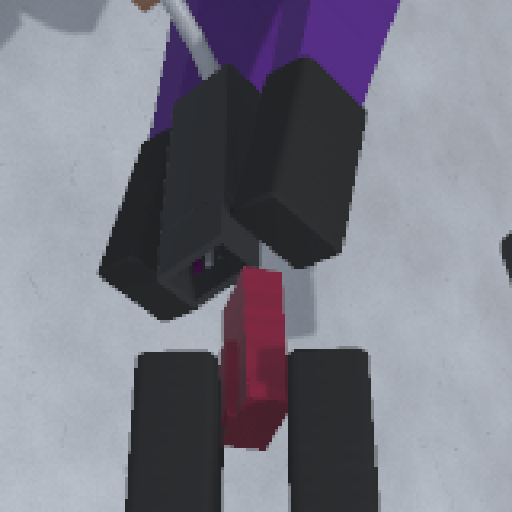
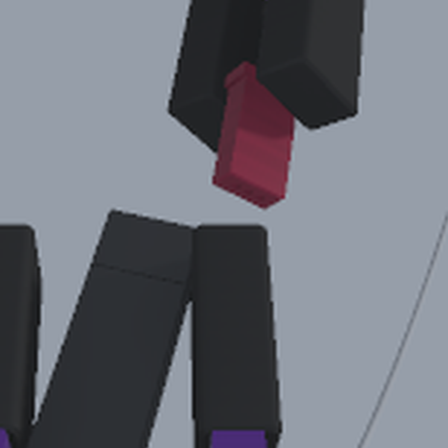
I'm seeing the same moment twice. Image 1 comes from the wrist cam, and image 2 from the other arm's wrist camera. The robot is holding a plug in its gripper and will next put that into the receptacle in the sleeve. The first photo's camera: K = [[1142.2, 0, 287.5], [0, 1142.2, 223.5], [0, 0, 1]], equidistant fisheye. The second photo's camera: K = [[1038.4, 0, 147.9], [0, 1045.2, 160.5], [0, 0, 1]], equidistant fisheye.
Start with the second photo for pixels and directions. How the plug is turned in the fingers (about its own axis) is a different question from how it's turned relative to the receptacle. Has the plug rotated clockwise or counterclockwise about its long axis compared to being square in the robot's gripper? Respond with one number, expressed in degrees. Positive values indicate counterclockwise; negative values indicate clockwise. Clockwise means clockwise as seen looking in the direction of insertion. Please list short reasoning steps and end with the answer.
Across its tip, its midline runs from (220, 179) to (274, 205)
Square in the fingers, that would run from (227, 176) to (267, 208)
So it's rolled about 18° clockwise
Answer: -18

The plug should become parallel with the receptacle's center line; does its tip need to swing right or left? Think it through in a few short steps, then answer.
Tip at (248, 192)
10 mm back along its center line: (258, 131)
If it were straight, that would be at (262, 137)
The difference has a component of 5.6 px left
At about 7.15 px/mm, that's 5.6 / 7.15 = 0.8 mm
Its back end leans asin(0.8 / 10) = 5° that way, so its tip points right
Answer: Left

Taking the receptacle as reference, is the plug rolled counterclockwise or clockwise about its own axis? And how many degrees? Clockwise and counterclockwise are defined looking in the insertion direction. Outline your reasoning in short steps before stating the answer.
Across its tip, its midline runs from (220, 179) to (274, 205)
Matched to the receptacle, that would run from (215, 187) to (281, 197)
So it's rolled about 32° counterclockwise
Answer: Counterclockwise, 32°

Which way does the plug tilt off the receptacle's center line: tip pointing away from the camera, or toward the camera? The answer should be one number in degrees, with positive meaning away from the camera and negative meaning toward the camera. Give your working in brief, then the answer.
Tip at (248, 192)
10 mm back along its center line: (258, 131)
If it were straight, that would be at (262, 137)
The difference has a component of 5.3 px toward the camera
At about 4.7 px/mm, that's 5.3 / 4.7 = 1.1 mm
Its back end leans asin(1.1 / 10) = 6° that way, so its tip points away from the camera
Answer: 6

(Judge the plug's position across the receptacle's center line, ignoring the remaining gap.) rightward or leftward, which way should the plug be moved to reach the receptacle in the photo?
leftward

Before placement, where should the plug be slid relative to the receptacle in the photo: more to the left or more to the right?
It should be slid more to the left.
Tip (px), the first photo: (251, 290)
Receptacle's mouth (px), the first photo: (208, 272)
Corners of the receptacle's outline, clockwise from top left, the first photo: (167, 280), (221, 243), (249, 265), (195, 300)
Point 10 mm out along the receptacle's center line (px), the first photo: (205, 329)
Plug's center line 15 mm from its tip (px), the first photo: (255, 400)
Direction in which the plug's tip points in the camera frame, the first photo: [-0.05, -0.76, 0.65]
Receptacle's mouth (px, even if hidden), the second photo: (155, 236)
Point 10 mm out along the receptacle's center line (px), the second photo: (174, 175)
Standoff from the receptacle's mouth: 11.6 mm
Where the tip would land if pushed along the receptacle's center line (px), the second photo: (230, 263)
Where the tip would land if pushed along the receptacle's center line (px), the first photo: (251, 223)
